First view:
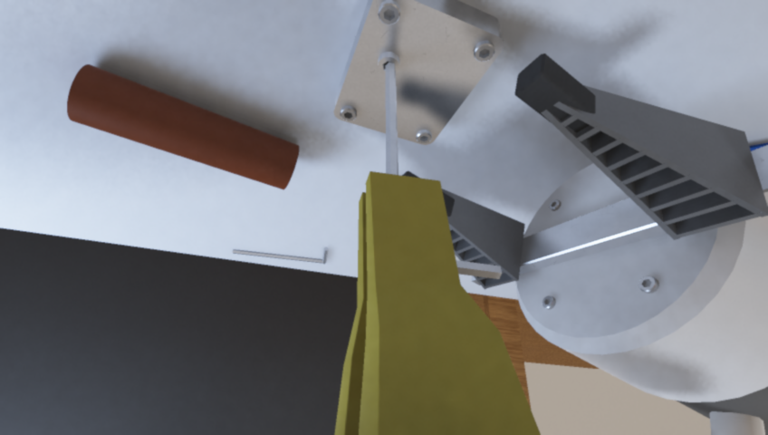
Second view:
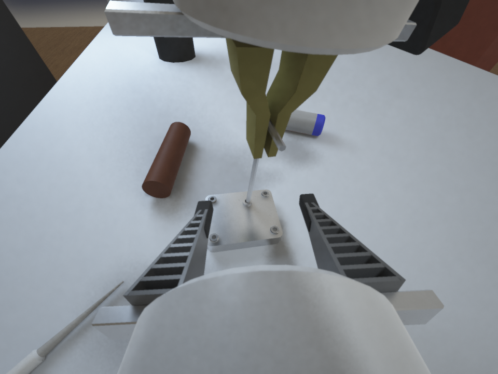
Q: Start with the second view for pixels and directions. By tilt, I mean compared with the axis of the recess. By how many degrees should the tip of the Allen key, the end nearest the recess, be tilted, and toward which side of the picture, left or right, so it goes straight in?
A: 5.2° to the right
